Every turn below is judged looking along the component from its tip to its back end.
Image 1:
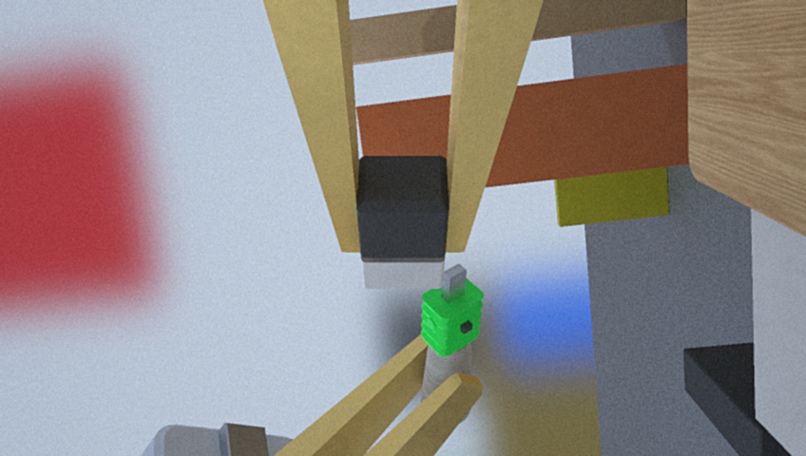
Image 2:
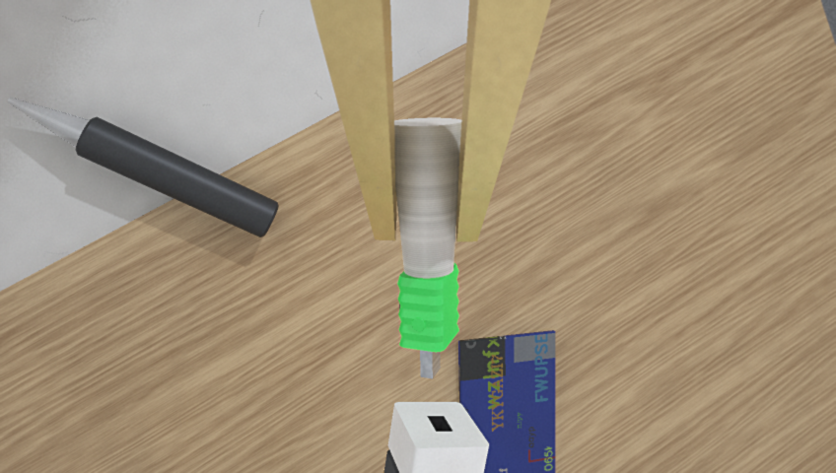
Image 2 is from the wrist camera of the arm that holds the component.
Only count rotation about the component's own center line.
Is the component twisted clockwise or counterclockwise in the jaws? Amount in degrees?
20° counterclockwise
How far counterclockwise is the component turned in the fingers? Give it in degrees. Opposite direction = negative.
+20
